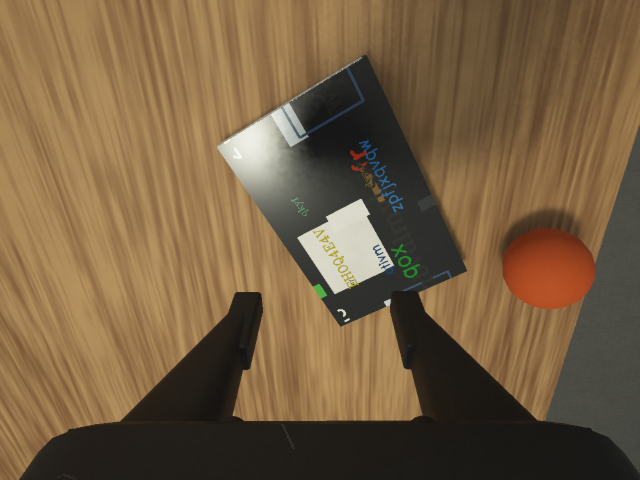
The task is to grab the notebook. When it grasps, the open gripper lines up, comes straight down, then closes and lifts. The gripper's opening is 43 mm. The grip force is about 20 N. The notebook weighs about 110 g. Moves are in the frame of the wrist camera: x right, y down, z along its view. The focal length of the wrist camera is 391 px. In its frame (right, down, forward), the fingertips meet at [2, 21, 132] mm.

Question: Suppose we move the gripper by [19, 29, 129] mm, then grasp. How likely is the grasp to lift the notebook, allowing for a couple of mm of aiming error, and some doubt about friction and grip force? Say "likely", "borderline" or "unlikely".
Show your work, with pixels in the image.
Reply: Open fingertips: [319, 314] and [383, 313]
Their height above the table: 7 mm
Way in: clear.
The fingers overlap it by 5 mm from their tips.
They meet a corner or a slope.
That's too steep for friction to hold.
Answer: unlikely
